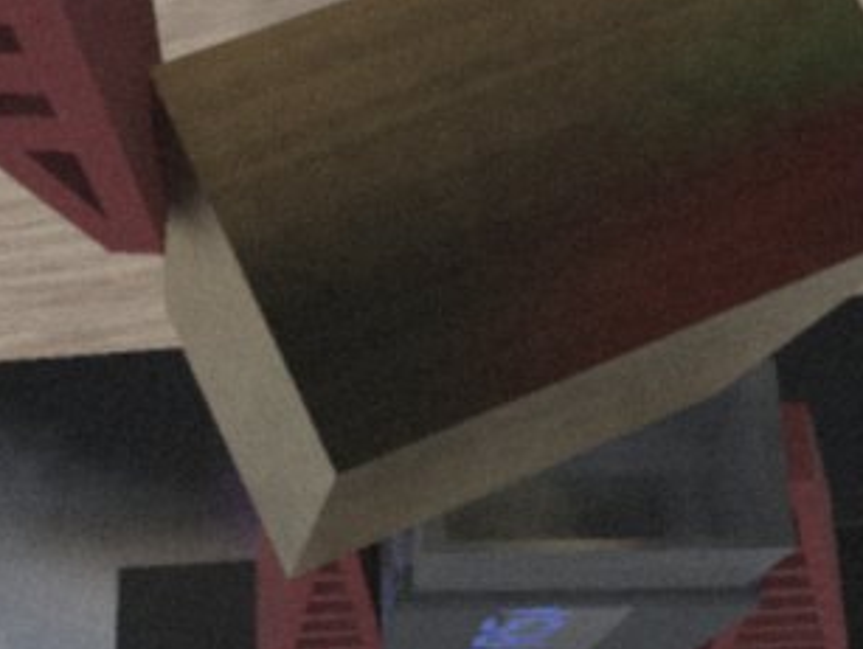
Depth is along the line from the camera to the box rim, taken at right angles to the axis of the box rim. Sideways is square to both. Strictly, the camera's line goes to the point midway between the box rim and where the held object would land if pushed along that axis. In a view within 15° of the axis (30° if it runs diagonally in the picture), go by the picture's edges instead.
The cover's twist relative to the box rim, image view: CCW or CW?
CCW
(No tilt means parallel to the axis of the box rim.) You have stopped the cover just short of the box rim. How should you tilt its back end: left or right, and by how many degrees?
Left, 9°
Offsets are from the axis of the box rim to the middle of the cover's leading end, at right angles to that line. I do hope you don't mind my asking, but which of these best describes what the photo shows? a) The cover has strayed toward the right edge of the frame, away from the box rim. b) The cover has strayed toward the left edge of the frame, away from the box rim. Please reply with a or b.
b
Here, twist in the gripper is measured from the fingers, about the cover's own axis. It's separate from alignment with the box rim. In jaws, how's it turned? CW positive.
-27°
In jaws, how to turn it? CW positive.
+27°
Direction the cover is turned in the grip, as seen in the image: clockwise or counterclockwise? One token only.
counterclockwise
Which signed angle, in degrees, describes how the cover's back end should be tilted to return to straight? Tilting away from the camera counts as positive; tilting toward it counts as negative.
+3°
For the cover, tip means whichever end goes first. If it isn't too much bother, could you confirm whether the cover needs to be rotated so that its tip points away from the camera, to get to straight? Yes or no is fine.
No
